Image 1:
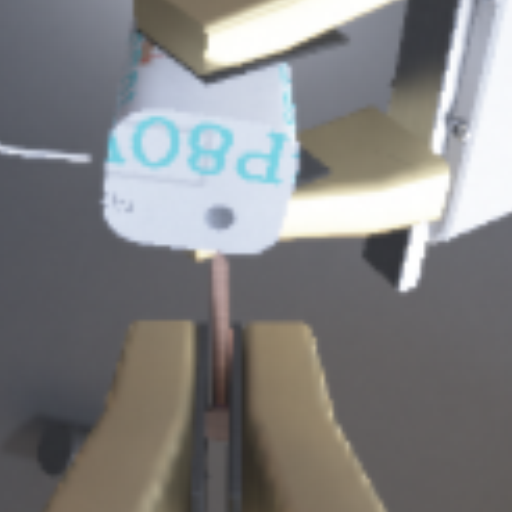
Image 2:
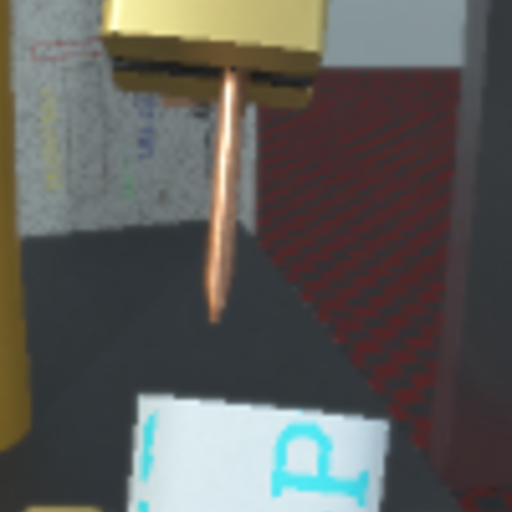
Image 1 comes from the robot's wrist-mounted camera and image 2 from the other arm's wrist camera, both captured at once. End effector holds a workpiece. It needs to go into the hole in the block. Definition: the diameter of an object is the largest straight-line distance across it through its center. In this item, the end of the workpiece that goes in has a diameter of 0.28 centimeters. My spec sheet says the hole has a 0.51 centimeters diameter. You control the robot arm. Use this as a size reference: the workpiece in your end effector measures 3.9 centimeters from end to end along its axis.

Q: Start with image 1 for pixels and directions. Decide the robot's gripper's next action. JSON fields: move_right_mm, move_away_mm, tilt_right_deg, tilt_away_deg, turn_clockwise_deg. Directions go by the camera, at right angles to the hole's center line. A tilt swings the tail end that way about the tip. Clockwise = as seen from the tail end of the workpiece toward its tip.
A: {"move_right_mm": -0.1, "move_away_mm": -0.5, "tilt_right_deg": -1, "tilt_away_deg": -1, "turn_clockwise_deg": 0}
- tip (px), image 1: (219, 250)
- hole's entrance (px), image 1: (219, 217)
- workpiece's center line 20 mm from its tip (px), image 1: (220, 333)
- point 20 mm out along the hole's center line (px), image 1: (218, 291)
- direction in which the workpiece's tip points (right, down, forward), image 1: [0.03, -0.76, 0.65]
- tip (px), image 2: (214, 322)
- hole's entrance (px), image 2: (211, 402)
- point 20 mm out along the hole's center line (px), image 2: (230, 219)
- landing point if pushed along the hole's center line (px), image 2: (206, 402)
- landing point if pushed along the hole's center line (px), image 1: (219, 220)

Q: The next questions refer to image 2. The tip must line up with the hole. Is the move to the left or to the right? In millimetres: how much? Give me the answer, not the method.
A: 0.5 mm right
